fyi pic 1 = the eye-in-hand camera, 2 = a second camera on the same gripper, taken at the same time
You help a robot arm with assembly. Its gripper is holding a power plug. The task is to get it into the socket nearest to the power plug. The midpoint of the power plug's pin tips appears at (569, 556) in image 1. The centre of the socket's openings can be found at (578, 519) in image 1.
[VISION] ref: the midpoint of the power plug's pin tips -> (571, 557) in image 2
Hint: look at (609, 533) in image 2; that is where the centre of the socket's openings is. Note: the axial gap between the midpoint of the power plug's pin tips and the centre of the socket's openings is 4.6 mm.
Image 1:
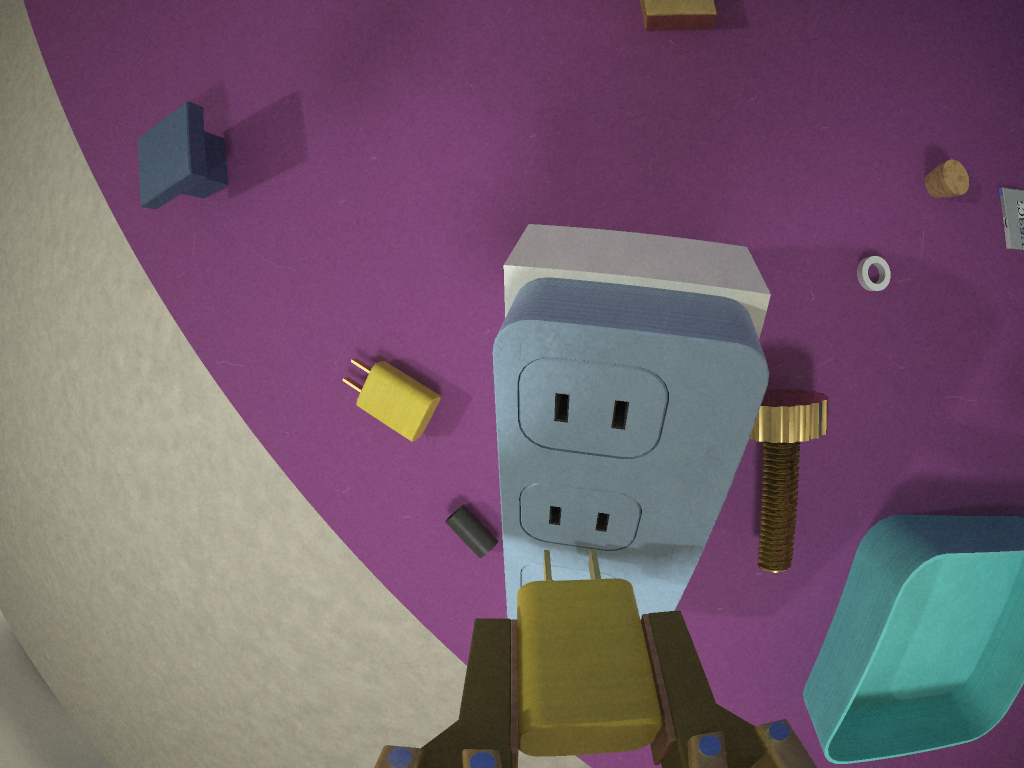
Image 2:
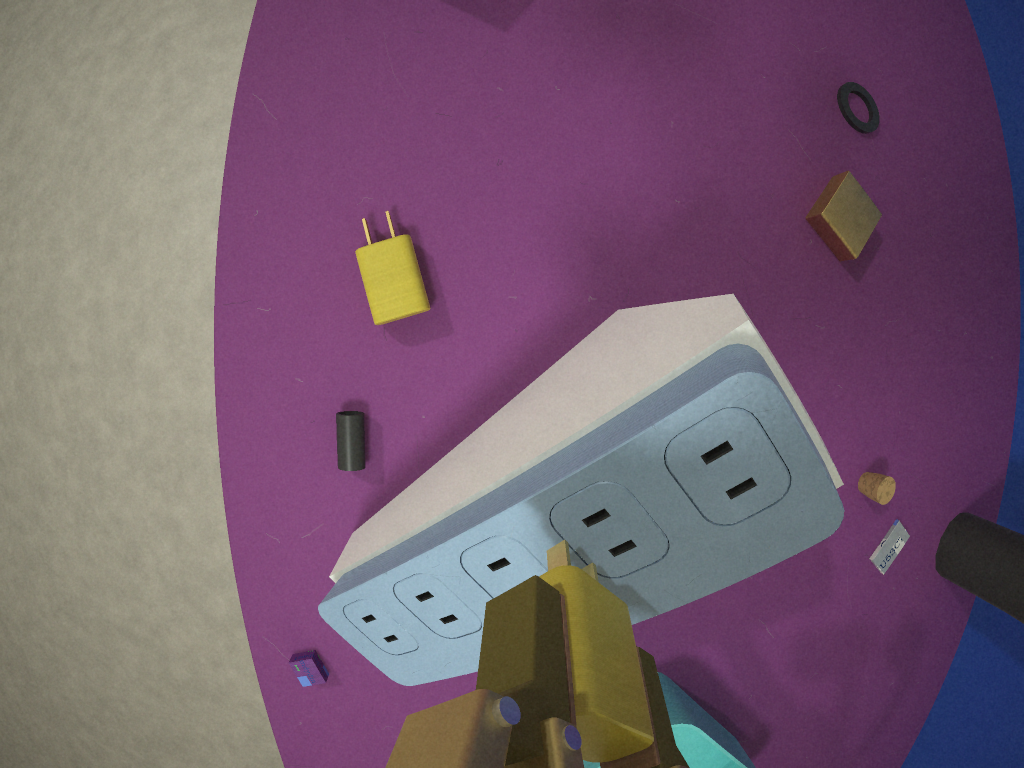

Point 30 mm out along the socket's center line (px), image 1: (560, 618)
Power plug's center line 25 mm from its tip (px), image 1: (577, 628)
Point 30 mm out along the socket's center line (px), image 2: (592, 614)
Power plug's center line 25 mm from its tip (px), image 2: (580, 629)
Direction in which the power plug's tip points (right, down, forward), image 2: [0.00, -0.45, 0.89]
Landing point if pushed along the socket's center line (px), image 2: (574, 546)
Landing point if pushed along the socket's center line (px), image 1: (571, 543)
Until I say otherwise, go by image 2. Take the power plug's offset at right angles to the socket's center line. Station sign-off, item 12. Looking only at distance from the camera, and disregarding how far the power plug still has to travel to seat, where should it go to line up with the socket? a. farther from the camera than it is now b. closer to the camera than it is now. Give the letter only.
b
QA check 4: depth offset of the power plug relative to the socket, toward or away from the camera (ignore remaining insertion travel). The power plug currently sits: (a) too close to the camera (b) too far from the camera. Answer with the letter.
b
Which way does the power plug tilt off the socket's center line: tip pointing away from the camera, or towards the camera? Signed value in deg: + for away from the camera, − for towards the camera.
-1
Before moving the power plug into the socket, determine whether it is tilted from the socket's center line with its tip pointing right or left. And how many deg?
16° left
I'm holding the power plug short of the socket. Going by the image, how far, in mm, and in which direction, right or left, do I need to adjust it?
9 mm, right
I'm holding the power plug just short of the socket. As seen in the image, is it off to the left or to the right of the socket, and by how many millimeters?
To the left, 9 mm
